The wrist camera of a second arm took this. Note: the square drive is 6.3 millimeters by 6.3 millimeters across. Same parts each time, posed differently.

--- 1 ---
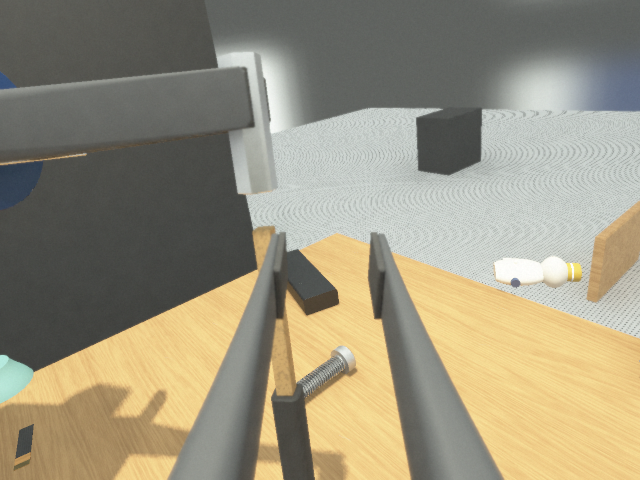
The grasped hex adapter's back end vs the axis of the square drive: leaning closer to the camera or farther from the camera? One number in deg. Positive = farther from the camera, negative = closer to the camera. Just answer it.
0

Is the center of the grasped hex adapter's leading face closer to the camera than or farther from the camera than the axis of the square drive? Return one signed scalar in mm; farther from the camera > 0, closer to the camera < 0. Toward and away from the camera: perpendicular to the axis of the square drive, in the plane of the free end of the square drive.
0.0

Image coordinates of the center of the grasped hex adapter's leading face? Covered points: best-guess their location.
(258, 191)

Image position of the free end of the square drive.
(263, 228)

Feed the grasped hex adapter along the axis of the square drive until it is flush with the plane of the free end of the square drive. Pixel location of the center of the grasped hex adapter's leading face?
(263, 228)

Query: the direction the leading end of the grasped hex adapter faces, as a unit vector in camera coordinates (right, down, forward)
[0.11, 0.96, 0.25]

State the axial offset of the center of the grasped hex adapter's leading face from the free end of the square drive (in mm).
12.7

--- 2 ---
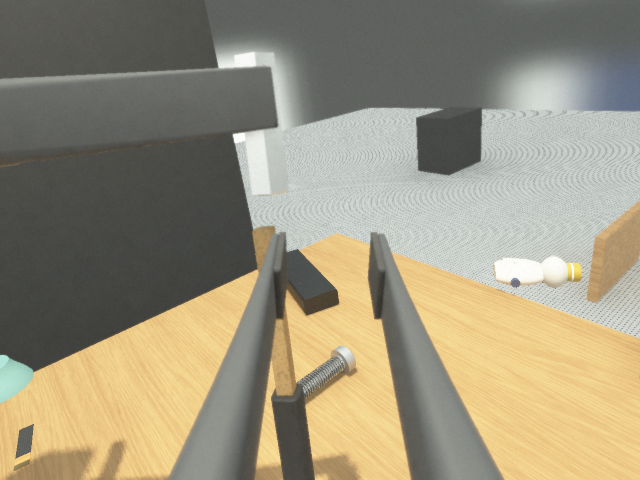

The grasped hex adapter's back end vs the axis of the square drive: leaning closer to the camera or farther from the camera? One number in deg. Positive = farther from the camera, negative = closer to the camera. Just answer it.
-1

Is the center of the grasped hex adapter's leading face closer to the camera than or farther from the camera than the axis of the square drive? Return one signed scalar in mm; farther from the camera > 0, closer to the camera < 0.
-1.4

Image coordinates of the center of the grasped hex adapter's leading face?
(270, 192)

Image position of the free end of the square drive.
(263, 228)

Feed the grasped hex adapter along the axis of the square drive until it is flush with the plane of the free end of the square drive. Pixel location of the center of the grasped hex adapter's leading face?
(275, 227)

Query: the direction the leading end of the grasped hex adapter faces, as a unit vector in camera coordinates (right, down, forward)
[0.08, 0.96, 0.26]

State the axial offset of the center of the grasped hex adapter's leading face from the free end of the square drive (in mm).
12.0

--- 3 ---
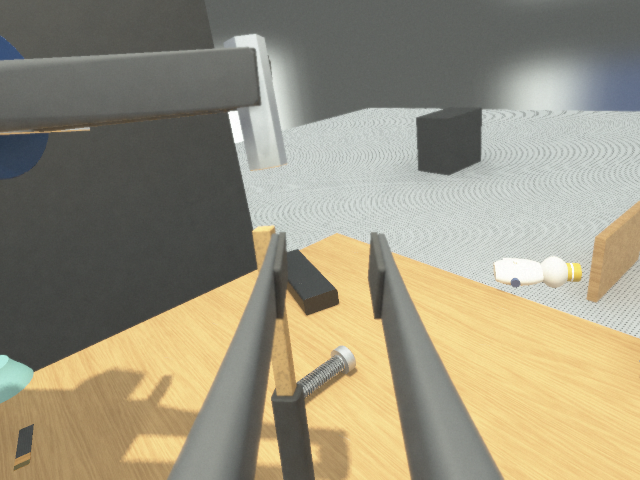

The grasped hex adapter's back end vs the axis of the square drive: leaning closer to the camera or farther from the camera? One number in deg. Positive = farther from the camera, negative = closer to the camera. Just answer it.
2

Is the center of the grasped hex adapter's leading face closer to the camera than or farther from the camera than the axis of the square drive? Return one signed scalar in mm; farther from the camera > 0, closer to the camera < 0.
9.1

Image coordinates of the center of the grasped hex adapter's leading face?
(268, 167)

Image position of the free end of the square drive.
(263, 228)

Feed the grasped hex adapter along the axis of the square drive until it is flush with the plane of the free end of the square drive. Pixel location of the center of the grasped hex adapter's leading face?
(276, 220)

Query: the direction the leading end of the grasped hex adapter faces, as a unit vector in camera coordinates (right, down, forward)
[0.17, 0.96, 0.22]

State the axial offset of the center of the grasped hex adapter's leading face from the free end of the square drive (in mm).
19.3

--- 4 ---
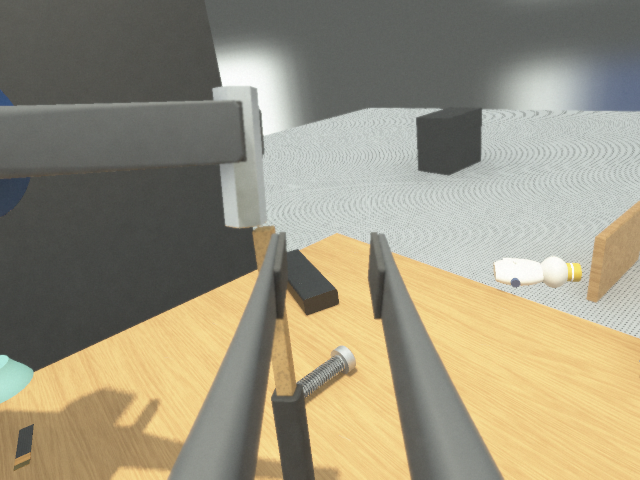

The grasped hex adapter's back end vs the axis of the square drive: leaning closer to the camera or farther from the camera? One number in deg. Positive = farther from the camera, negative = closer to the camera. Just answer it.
1

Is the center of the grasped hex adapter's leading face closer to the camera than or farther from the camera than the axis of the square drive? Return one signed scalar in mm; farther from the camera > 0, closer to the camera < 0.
-4.9

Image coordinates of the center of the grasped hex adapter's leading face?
(246, 224)

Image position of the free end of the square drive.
(263, 228)

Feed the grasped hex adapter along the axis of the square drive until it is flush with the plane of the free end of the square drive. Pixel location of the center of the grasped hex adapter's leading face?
(248, 233)

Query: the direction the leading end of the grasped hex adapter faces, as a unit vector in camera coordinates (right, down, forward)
[0.04, 0.97, 0.22]

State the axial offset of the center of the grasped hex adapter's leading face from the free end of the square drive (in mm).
3.1

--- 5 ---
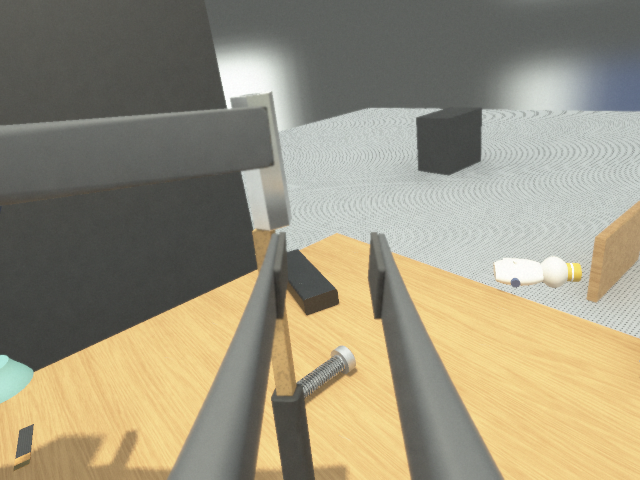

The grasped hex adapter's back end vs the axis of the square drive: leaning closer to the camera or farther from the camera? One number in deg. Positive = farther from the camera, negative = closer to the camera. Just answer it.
-8

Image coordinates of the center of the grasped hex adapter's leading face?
(273, 223)

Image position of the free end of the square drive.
(263, 228)

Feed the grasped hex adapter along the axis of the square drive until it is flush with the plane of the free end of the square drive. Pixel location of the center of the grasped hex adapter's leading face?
(274, 226)

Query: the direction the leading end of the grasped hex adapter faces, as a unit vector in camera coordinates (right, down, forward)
[0.12, 0.92, 0.38]

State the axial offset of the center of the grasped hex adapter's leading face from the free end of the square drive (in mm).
1.1
